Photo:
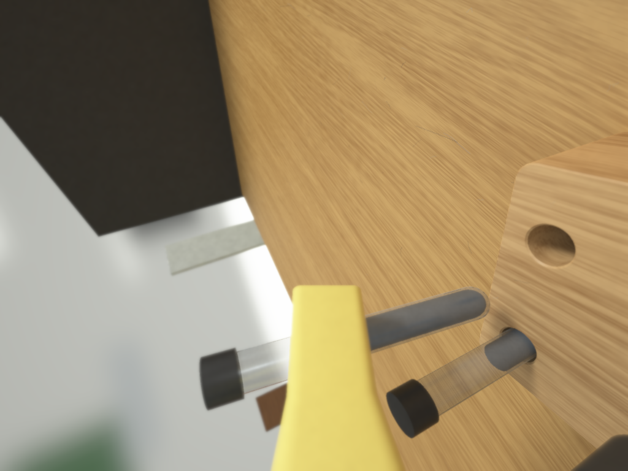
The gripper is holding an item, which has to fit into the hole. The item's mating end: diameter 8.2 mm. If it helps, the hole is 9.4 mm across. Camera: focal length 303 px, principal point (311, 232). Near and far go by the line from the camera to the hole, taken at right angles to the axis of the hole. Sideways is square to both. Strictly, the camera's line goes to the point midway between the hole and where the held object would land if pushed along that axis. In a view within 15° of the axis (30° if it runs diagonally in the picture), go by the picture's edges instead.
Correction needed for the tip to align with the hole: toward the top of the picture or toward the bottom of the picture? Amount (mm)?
Up, 4.1 mm
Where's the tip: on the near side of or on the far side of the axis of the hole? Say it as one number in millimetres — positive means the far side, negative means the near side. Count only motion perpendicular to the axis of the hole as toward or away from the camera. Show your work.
Tip at (484, 299), hole at (548, 246)
Gap along the axis ≈ 6.7 mm
Pushed straight in, it lands at (503, 289)
Its miss has a component of 63.2 px to the far side
Scale that way ≈ 3.51 px/mm
Offset = 63.2 / 3.51 = 18.0 mm
Answer: +18.0
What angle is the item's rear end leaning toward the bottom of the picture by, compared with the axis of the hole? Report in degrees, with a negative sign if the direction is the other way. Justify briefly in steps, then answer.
Tip at (484, 299)
50 mm back along its center line: (293, 356)
If it were straight, that would be at (303, 389)
The difference has a component of 34.2 px toward the top of the picture
At about 5.2 px/mm, that's 34.2 / 5.2 = 6.6 mm
Its rear end leans asin(6.6 / 50) = 8° that way, so its tip points toward the bottom of the picture
Answer: -8
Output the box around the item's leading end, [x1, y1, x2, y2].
[478, 291, 490, 306]
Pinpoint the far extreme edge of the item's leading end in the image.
(479, 301)
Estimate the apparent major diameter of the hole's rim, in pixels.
51 px
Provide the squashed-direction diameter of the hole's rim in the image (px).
38 px
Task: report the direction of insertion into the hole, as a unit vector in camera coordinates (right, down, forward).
[0.91, -0.30, 0.30]
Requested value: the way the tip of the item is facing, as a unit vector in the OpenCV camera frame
[0.95, -0.19, 0.25]
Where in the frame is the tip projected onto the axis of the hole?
(527, 256)
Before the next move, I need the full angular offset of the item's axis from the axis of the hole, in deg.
8 deg
